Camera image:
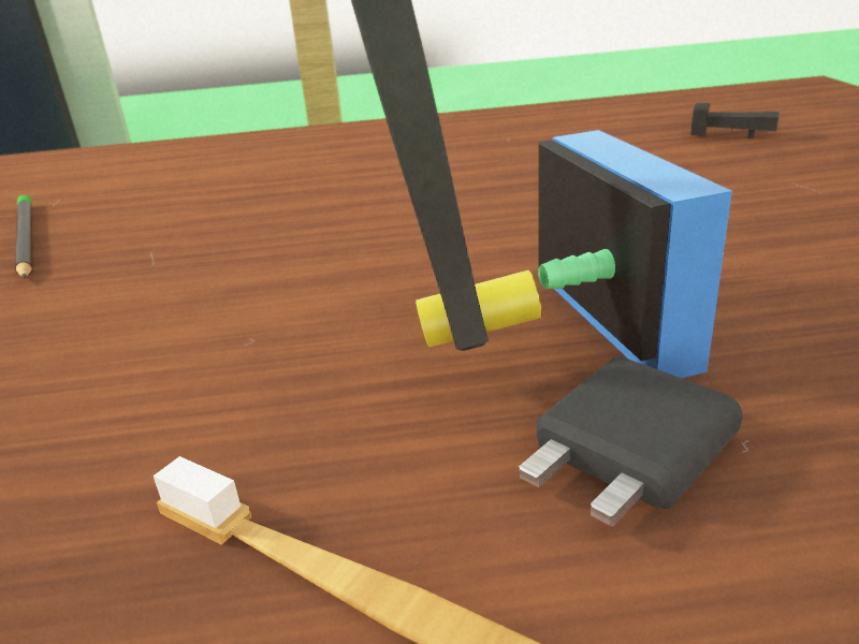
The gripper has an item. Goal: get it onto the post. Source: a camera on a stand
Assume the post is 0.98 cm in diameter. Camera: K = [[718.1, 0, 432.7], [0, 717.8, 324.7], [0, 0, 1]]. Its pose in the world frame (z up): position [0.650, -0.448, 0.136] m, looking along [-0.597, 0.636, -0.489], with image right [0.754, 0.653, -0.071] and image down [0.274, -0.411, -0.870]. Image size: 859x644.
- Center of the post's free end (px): (543, 276)
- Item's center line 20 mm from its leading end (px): (474, 309)
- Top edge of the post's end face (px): (541, 265)
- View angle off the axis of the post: 68°
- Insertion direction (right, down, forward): [0.95, -0.20, 0.22]
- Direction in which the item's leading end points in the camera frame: [0.97, -0.26, -0.04]
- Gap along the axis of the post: 4.2 mm
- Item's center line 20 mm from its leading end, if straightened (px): (476, 306)
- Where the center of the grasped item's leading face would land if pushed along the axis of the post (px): (547, 291)

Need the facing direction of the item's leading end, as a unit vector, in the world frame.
[0.68, 0.71, 0.18]

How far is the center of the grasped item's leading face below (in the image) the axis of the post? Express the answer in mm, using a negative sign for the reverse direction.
4.8

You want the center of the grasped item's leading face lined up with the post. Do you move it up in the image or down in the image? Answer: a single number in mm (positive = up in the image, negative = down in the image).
4.8

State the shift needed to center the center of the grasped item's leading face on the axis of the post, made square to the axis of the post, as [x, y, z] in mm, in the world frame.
[-2.7, 1.7, 3.7]

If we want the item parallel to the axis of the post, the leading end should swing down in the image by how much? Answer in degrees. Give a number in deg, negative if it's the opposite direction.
3

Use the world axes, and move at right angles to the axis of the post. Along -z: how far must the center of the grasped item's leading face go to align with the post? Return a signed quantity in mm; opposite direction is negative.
-3.7

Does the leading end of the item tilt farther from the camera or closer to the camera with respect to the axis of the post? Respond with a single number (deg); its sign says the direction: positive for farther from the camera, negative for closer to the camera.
-15

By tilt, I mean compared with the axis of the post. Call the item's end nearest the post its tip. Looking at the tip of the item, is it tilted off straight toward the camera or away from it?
Toward

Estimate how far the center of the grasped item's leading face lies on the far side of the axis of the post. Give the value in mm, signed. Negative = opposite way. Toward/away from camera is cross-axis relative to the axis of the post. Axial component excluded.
-1.0
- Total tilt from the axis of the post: 16°
